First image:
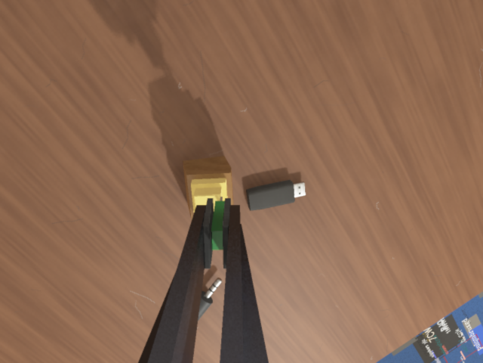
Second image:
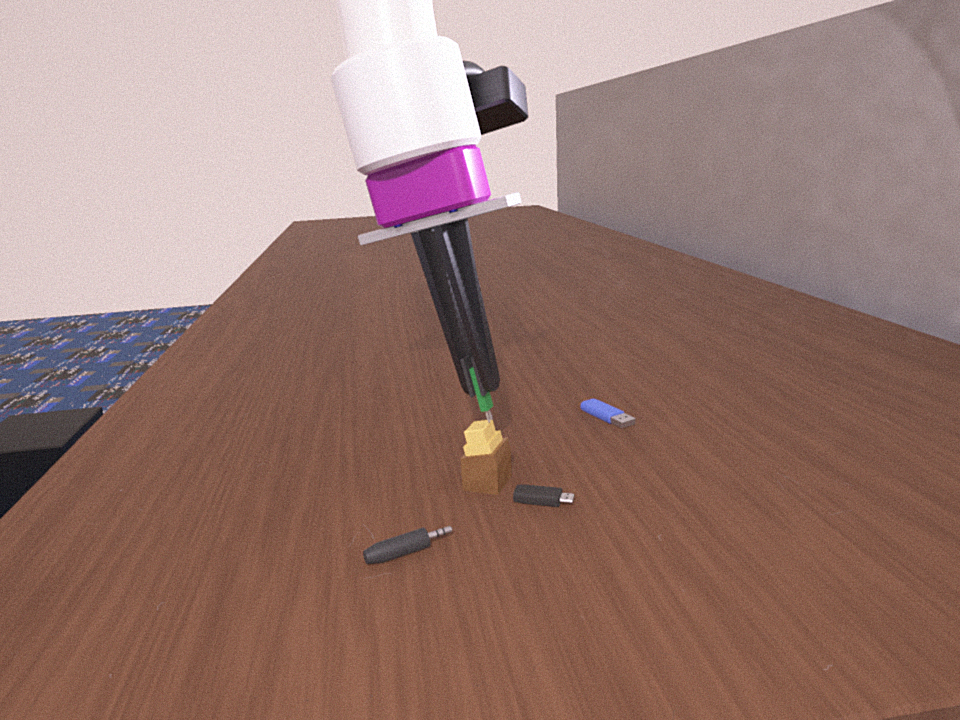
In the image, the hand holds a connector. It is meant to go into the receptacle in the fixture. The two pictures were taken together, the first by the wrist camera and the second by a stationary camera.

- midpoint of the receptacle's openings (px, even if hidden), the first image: (208, 210)
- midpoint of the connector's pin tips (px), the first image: (221, 201)
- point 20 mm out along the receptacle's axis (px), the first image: (204, 233)
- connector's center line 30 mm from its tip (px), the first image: (217, 236)
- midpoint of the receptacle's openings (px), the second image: (478, 425)
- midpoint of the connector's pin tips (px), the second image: (490, 420)
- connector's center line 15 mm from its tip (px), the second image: (483, 396)
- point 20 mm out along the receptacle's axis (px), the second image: (469, 392)
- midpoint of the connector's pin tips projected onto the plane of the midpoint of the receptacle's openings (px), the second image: (490, 421)
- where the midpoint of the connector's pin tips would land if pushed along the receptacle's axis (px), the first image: (221, 201)
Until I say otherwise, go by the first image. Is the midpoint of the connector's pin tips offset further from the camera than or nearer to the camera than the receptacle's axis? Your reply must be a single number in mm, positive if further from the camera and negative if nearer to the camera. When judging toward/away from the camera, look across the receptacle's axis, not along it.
-5.5
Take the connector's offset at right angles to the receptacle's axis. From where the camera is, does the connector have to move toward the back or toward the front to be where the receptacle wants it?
back
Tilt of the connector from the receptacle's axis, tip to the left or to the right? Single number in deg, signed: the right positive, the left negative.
0
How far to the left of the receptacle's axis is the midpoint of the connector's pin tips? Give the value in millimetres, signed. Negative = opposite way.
-5.1
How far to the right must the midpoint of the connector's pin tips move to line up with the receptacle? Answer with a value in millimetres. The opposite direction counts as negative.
-5.1
